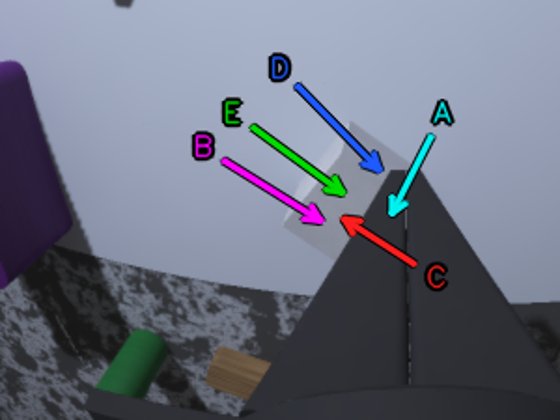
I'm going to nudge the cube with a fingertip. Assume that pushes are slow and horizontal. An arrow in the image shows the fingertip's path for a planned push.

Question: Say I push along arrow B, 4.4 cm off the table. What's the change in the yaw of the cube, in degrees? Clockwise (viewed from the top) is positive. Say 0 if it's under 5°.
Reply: -26
